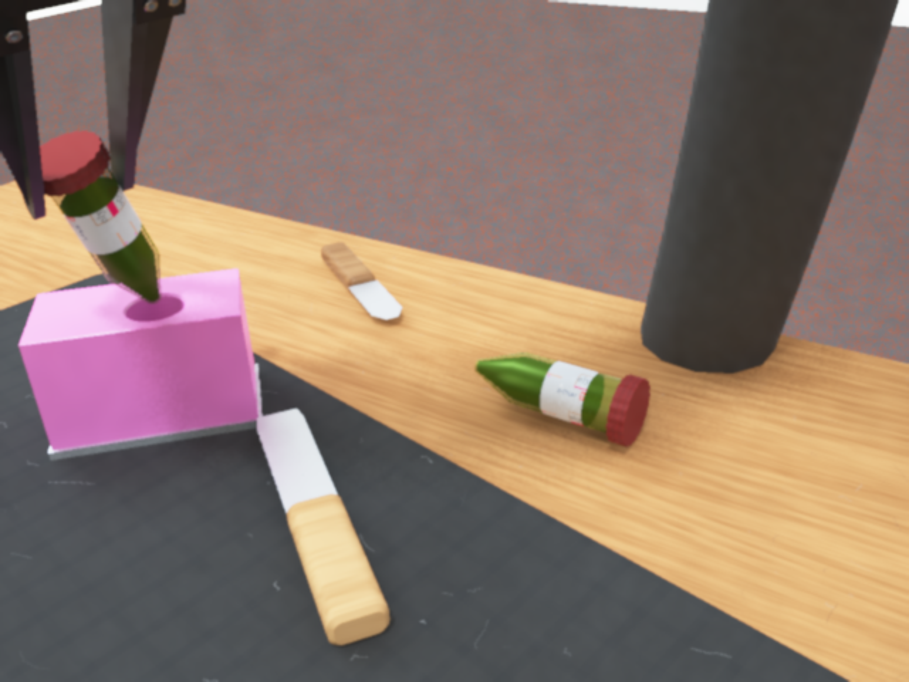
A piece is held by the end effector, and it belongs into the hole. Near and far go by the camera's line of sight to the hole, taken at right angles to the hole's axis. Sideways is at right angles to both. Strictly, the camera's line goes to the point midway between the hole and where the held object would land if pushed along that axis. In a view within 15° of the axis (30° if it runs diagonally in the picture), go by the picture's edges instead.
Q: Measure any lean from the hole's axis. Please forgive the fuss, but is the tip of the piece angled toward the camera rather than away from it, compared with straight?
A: No
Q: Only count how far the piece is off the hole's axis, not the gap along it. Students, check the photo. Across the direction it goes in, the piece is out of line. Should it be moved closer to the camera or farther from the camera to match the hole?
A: Closer
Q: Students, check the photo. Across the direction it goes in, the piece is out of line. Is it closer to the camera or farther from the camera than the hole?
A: Farther
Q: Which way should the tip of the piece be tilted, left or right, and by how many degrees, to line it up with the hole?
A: Left, 15 degrees
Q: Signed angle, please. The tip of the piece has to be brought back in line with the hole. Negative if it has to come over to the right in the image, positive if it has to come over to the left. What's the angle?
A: 15°
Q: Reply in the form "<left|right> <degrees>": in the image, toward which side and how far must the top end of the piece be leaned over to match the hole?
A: right 15
